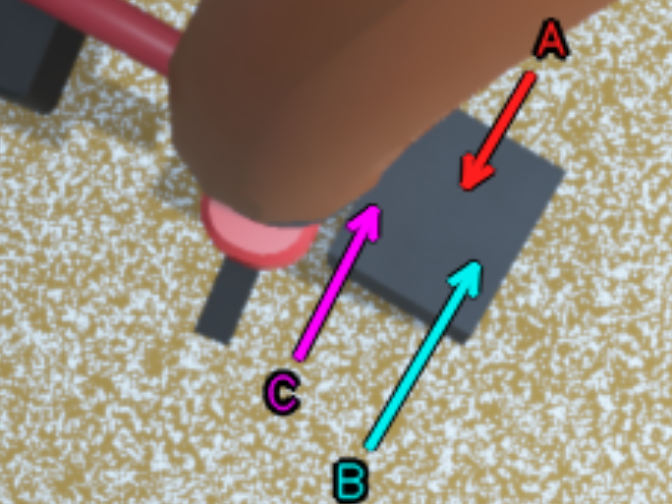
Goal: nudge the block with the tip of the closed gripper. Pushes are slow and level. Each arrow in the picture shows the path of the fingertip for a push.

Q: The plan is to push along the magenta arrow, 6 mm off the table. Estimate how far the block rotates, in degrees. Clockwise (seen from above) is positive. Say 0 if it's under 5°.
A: 31
